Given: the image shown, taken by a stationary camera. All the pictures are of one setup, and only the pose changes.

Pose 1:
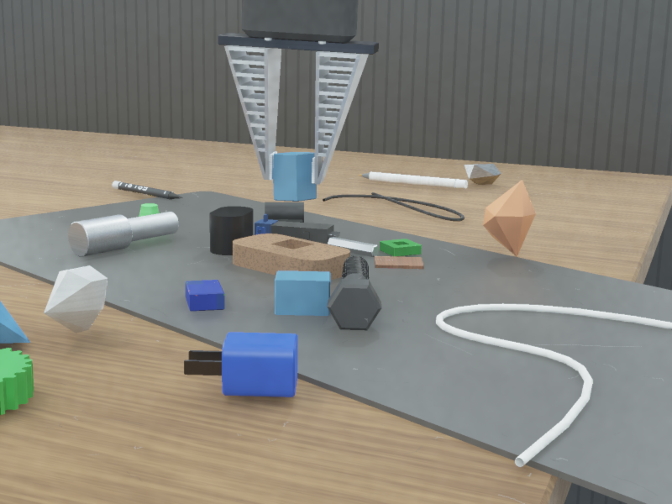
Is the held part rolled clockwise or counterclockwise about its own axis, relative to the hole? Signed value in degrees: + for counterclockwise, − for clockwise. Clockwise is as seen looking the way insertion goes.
2
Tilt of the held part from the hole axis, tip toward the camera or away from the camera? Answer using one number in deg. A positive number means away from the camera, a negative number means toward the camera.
-5
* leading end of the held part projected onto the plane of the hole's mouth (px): x=294, y=243
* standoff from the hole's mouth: 29.2 mm

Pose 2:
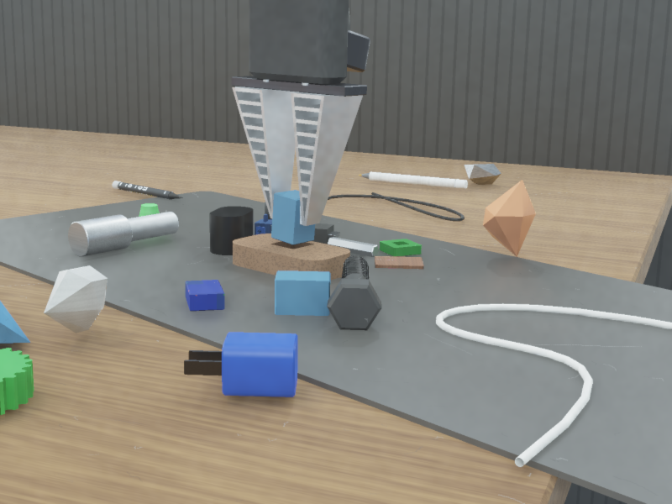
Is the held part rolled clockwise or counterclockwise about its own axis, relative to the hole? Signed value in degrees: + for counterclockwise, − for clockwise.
-2
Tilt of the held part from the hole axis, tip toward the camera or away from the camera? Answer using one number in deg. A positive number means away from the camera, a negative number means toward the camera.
3
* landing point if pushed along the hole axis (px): x=292, y=244
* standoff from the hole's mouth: 3.0 mm

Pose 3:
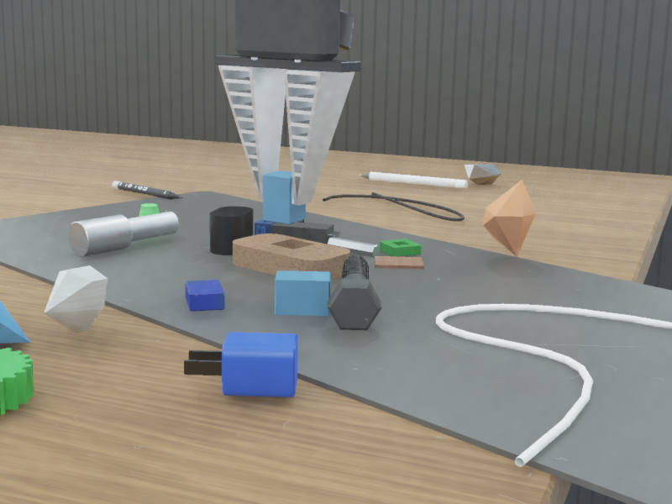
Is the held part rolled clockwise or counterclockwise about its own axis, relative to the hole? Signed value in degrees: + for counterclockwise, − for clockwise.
10
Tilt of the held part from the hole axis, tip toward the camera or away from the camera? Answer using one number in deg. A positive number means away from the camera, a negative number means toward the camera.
0
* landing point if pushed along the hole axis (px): x=284, y=246
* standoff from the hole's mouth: 17.0 mm

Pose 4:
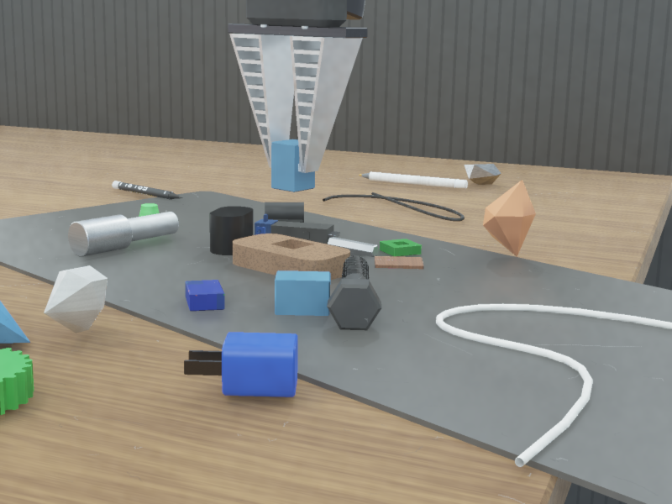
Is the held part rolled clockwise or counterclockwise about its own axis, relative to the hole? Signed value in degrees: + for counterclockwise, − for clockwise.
0
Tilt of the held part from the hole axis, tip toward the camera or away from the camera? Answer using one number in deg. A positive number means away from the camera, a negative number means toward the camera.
0
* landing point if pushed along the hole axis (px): x=292, y=244
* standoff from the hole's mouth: 36.8 mm

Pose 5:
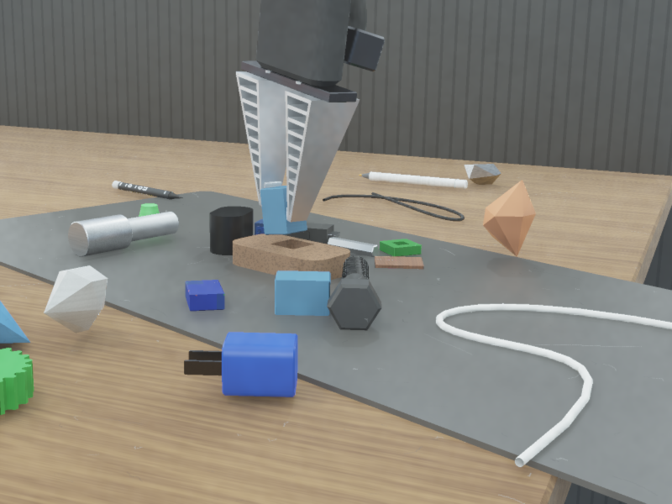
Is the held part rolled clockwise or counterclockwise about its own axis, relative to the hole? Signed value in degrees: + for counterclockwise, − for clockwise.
1
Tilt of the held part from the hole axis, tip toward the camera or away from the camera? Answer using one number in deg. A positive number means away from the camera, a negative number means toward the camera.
-7
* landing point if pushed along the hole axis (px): x=285, y=243
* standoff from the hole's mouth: 7.0 mm

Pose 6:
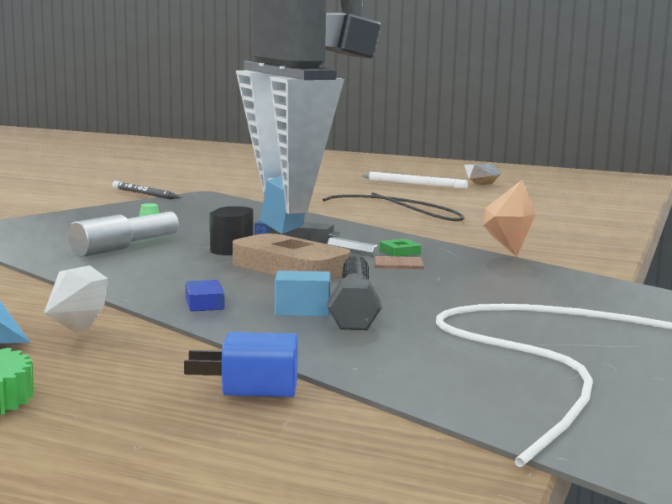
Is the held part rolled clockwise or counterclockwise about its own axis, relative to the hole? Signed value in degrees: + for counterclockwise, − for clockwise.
0
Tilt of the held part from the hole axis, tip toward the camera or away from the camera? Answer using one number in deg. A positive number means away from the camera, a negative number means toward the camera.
17
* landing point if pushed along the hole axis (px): x=281, y=244
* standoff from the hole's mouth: 13.9 mm
